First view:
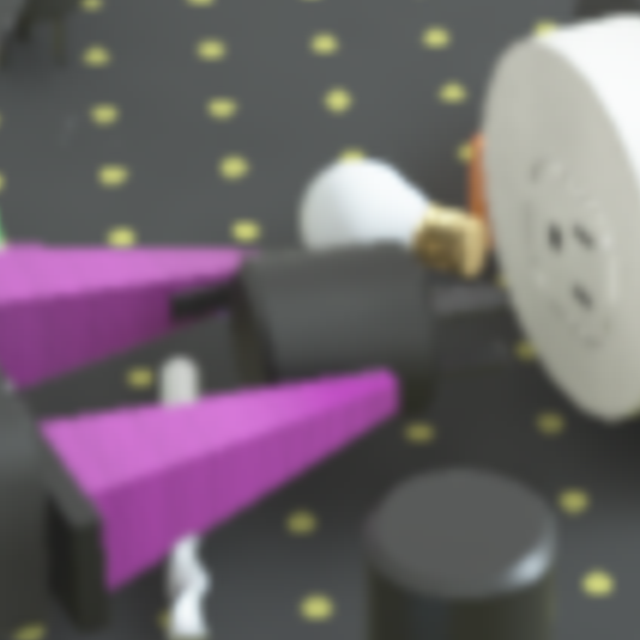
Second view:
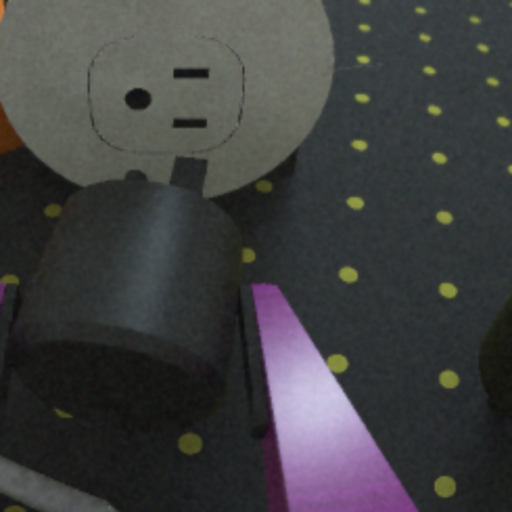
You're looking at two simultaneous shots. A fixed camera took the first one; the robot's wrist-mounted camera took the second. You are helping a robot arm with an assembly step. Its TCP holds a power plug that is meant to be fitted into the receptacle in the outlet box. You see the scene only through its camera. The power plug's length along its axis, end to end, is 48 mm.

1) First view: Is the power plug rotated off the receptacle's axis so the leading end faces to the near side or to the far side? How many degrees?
Near side, 9°

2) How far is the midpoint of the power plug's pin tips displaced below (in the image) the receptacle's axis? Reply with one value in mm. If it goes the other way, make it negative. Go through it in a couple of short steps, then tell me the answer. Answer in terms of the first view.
Leading end at (497, 312), receptacle at (569, 252)
Gap along the axis ≈ 14.7 mm
Pushed straight in, it lands at (567, 294)
Its miss has a component of 39.9 px toward the bottom of the picture
Scale that way ≈ 5.4 px/mm
Offset = 39.9 / 5.4 = 7.4 mm
Final answer: 7.4

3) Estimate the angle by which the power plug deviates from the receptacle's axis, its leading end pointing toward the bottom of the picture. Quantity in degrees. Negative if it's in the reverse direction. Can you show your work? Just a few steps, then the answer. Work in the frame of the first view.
Leading end at (497, 312)
30 mm back along its center line: (340, 335)
If it were straight, that would be at (350, 351)
The difference has a component of 18.2 px toward the top of the picture
At about 5.52 px/mm, that's 18.2 / 5.52 = 3.3 mm
Its tail end leans asin(3.3 / 30) = 6° that way, so its leading end points toward the bottom of the picture
Final answer: 6

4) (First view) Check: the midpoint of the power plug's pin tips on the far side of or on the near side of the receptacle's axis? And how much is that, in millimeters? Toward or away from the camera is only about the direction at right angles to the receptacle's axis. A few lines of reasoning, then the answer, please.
The first view: leading end at (497, 312), receptacle at (569, 252)
The second view: leading end at (165, 180), receptacle at (166, 99)
Let g be the gap along the axis, d the offset away from the first view's camera, and s the offset downward in the first view
s ≈ 7.4 mm
In the first view it looks 15.8 mm out along the axis: 0.91 g + 0.41 d = 15.8
In the second view it looks -0.7 mm across the axis (right is positive): -0.83 d + 0.56 s = -0.7
Solving: g = 14.7 mm, d = 5.8 mm
Final answer: Far side, 5.8 mm
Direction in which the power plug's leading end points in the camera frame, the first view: [0.95, -0.15, 0.28]
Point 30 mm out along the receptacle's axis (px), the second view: (169, 200)
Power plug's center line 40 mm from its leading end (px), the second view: (121, 350)
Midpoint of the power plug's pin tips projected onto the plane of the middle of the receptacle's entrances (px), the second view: (164, 134)
